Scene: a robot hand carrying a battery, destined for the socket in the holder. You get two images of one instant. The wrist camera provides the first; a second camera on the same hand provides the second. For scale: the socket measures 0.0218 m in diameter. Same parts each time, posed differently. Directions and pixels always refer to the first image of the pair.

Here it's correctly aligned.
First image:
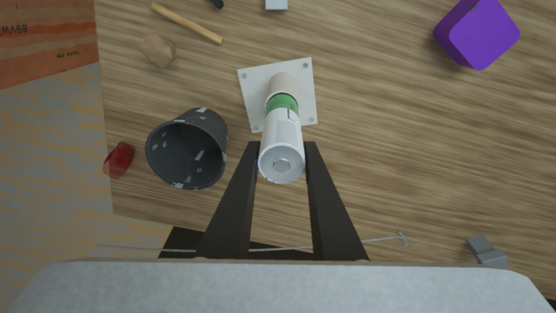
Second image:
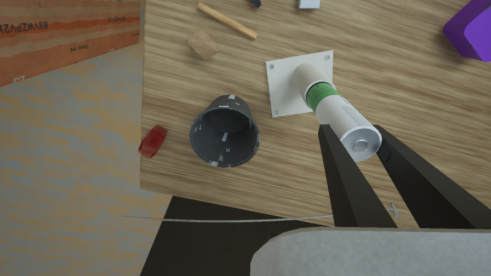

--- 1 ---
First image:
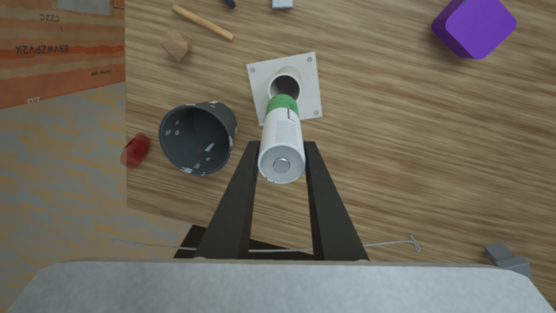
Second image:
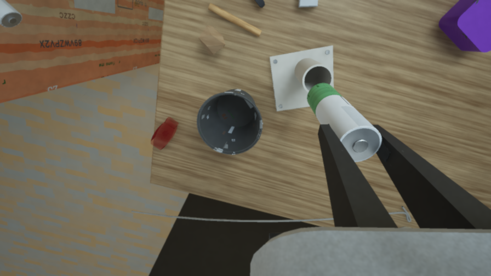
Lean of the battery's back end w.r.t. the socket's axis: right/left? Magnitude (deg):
Right, 4°
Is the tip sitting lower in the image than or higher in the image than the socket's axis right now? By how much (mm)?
Lower, 9.1 mm
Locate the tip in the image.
(282, 109)
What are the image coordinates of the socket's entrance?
(284, 90)

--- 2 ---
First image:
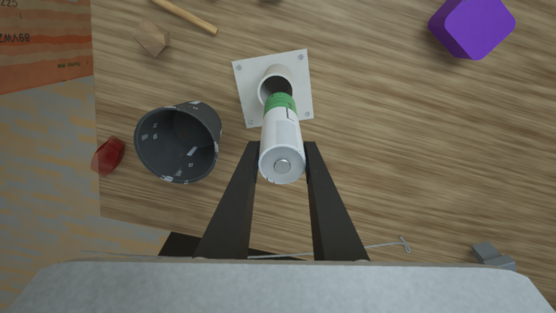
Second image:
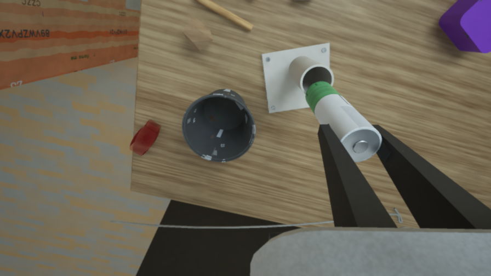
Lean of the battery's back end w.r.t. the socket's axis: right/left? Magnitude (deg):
Right, 1°
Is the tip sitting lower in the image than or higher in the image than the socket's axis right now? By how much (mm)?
Lower, 9.6 mm
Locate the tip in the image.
(280, 107)
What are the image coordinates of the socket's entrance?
(276, 92)

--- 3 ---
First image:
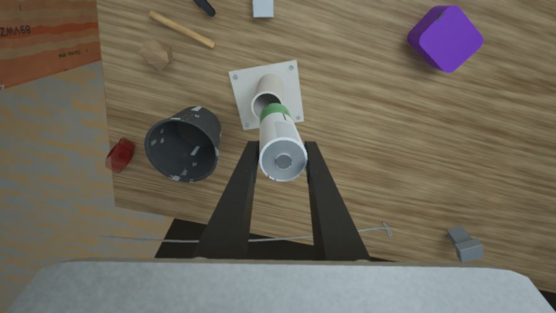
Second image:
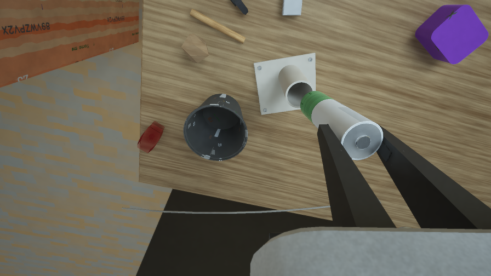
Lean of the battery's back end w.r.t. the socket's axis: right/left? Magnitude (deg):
Right, 4°
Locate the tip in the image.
(275, 118)
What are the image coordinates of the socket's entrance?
(267, 107)
